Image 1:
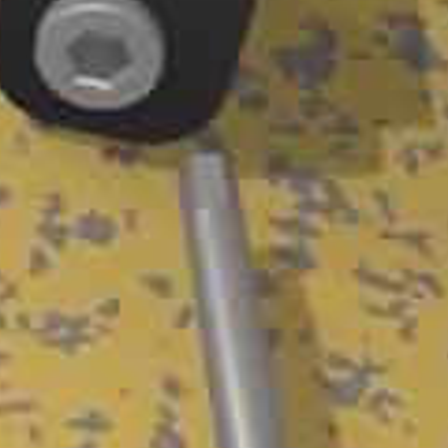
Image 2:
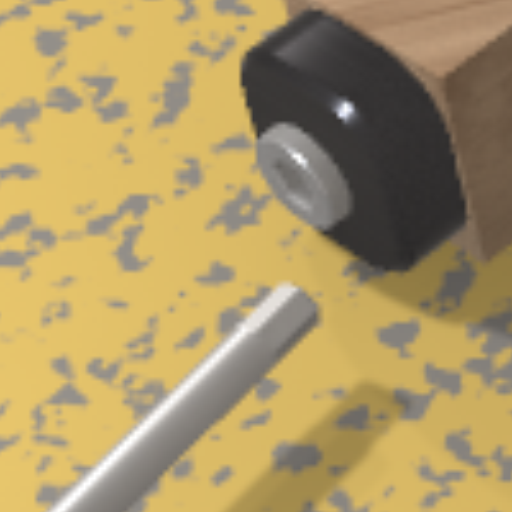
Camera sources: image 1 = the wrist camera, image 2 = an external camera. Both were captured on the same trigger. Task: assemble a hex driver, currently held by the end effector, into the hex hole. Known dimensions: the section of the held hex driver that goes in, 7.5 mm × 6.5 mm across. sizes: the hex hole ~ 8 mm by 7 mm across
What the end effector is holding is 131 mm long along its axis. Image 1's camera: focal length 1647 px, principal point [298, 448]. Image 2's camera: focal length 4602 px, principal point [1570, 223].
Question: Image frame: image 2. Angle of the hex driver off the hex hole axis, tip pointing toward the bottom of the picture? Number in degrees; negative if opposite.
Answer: -6.2

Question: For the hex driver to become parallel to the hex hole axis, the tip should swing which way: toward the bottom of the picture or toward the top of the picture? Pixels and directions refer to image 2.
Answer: Down

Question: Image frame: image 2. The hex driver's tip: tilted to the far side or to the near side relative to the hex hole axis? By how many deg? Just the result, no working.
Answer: Far side, 4.8°

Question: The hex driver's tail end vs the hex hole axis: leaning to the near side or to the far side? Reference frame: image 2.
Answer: Near side

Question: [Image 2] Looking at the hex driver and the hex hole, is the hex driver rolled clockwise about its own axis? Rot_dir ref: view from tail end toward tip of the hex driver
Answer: No

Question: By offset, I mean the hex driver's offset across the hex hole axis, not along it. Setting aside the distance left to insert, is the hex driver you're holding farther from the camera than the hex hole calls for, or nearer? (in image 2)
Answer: Nearer

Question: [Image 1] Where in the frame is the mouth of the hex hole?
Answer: [99, 60]

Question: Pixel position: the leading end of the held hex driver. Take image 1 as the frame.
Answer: [205, 170]

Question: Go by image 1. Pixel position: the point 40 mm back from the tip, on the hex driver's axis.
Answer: [247, 417]

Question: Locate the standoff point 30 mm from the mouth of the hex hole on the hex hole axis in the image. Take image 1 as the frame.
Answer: [84, 220]

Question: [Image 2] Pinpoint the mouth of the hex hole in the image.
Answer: [292, 184]

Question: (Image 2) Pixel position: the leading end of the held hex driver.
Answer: [302, 300]

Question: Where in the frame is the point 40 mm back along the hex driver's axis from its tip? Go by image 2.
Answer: [105, 492]

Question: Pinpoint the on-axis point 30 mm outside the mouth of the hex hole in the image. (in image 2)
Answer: [126, 308]

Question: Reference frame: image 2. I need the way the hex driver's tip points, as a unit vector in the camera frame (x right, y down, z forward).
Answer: [0.49, -0.63, 0.60]

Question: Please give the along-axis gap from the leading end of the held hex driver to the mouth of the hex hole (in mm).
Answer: 12.3 mm

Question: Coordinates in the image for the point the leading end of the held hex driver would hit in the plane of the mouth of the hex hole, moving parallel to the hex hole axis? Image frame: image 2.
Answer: [369, 249]

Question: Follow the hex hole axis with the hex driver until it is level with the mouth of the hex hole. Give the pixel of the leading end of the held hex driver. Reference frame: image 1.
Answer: [206, 108]
